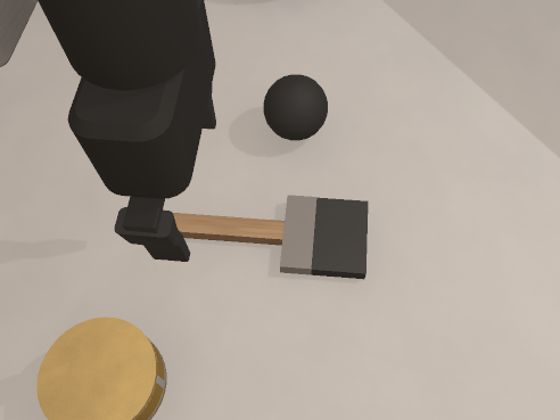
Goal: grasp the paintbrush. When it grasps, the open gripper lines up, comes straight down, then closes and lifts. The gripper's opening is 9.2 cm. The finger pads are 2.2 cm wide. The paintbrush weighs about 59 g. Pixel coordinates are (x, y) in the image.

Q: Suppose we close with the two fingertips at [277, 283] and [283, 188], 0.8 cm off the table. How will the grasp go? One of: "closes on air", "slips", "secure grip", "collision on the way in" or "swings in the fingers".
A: secure grip
